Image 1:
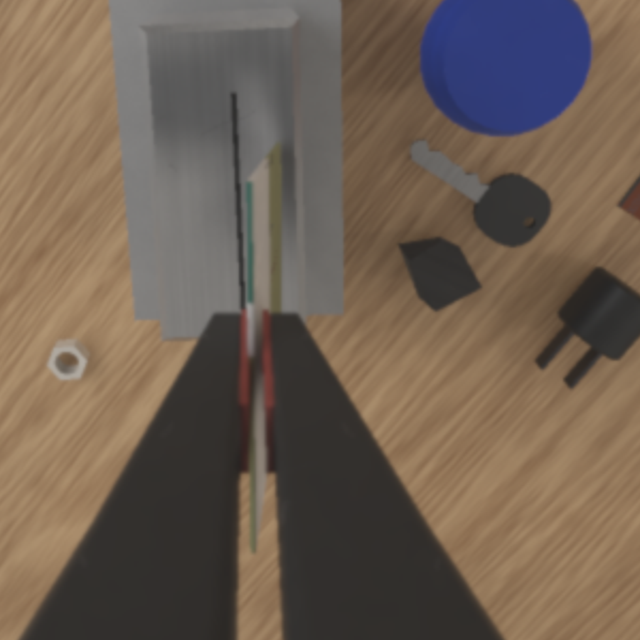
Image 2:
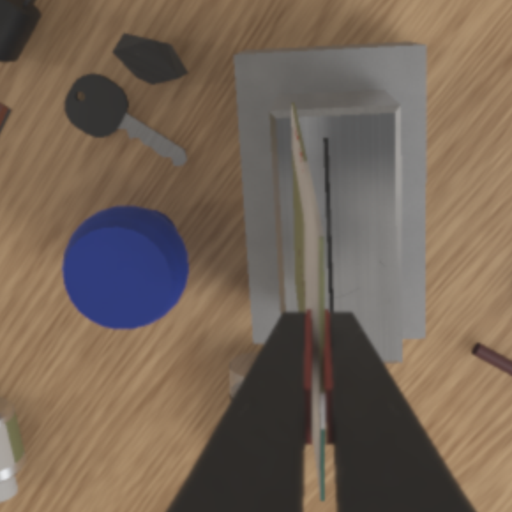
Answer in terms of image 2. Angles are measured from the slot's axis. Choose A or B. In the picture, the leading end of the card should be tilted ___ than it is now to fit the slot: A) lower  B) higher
A
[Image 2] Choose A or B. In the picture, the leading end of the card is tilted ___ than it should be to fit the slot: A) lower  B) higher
B
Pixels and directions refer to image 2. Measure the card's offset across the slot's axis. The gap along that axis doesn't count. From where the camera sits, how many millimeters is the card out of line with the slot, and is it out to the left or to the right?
9.8 mm, to the left
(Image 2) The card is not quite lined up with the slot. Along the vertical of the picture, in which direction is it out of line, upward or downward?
Upward
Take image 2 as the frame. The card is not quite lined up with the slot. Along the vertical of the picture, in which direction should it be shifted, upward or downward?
Downward
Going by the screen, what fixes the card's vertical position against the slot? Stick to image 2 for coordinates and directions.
Bring it lower
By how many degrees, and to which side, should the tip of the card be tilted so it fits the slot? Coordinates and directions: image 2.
4.6° to the right
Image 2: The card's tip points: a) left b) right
a
